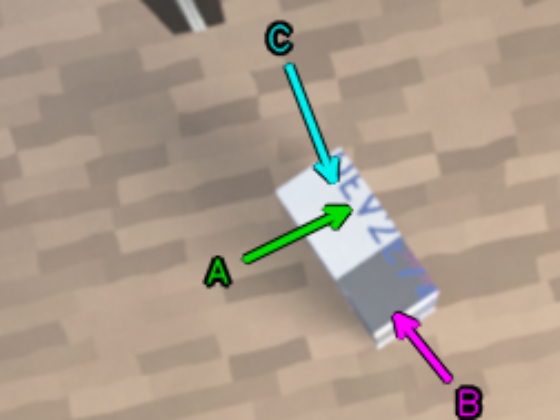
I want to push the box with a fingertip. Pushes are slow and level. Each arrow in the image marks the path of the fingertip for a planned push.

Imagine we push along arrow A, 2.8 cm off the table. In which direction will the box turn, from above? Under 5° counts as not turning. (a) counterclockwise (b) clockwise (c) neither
b
